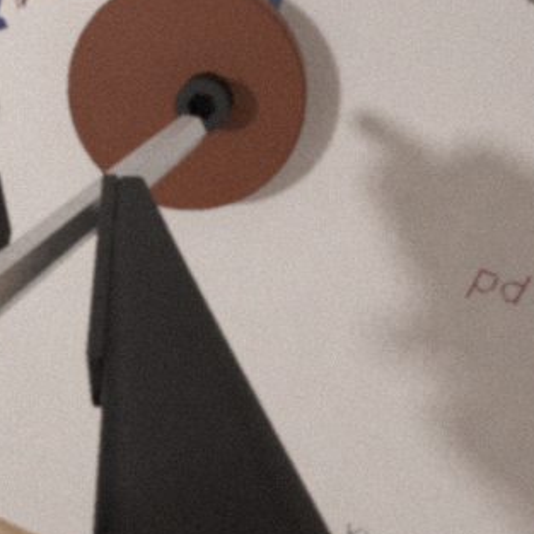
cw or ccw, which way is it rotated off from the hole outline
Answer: ccw

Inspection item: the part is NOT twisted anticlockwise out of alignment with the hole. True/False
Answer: False

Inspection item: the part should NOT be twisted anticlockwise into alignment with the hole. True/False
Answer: True

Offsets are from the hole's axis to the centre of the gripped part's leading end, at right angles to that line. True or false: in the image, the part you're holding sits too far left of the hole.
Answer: False

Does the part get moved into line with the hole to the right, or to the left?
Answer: left

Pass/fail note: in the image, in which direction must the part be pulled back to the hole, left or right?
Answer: Left

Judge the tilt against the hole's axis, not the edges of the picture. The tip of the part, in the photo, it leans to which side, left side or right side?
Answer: right

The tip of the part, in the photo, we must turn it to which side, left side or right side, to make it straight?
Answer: left

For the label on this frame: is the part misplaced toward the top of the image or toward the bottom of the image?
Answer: Top

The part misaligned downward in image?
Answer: No

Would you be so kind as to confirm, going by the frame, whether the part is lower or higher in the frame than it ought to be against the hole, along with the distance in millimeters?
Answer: Higher, 2.8 mm

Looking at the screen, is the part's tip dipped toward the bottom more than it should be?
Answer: No

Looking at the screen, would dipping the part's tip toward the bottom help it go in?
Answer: Yes
